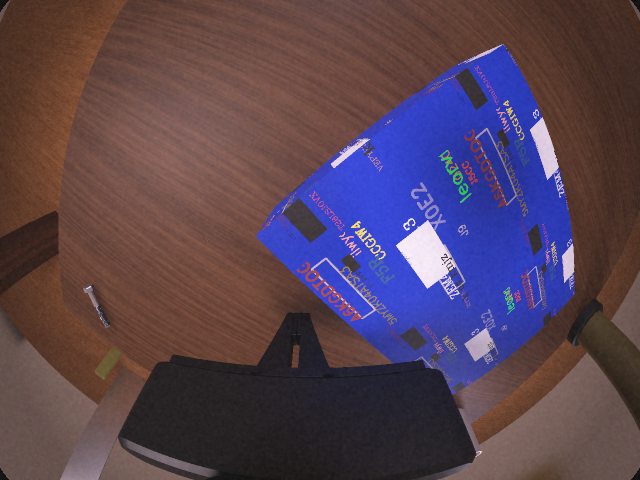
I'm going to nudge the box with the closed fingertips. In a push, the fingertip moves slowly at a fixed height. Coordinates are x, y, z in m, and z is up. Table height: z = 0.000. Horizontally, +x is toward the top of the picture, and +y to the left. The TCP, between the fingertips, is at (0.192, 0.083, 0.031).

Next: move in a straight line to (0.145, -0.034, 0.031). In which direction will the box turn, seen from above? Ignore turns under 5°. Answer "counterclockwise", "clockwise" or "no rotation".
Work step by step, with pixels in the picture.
The push goes from (298, 318) to (442, 351).
In the picture, it goes mostly right.
The center of mass is at (470, 261). Projected to the push's height, it's at (473, 264).
The push's line passes below the center of mass.
Pushing right, below the center of mass, turns it counterclockwise.
Answer: counterclockwise

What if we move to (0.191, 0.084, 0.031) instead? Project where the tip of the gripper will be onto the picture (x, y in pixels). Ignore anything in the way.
(297, 320)

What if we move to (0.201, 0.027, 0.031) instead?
(385, 305)

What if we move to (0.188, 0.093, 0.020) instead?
(285, 312)

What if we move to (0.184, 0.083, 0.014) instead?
(300, 312)

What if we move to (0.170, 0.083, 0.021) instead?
(301, 331)
